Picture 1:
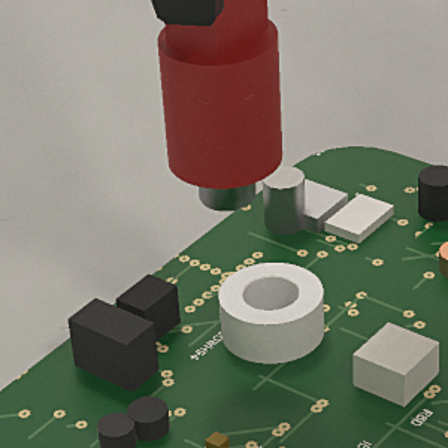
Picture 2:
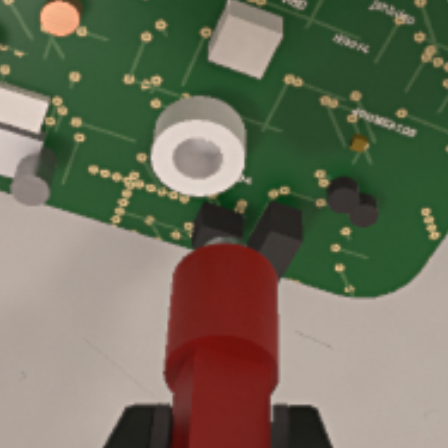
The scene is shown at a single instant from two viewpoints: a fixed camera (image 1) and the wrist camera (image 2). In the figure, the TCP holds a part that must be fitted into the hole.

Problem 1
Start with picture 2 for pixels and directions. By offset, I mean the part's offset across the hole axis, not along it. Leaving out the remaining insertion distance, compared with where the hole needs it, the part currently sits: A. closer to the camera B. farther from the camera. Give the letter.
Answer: B
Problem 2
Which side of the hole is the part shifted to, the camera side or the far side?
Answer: The far side, 3.5 mm.
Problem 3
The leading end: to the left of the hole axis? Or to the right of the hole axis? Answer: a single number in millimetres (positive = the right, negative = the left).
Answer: 5.2
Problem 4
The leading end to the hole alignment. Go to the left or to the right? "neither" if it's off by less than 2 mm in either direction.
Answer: left
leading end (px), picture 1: (227, 196)
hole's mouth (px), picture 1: (270, 292)
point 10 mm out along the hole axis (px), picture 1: (267, 234)
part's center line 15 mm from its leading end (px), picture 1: (221, 97)
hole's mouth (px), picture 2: (197, 159)
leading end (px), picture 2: (226, 256)
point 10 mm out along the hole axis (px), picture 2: (194, 197)
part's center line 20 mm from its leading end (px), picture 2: (222, 355)
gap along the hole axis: 19.0 mm
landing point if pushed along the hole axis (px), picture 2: (229, 178)
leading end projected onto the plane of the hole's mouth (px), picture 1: (235, 310)
